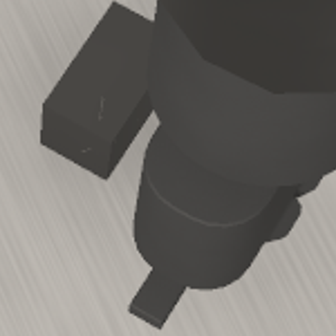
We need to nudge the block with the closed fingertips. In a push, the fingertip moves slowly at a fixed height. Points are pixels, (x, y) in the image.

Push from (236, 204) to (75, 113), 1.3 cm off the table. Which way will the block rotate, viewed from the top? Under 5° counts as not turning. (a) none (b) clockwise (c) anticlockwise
b
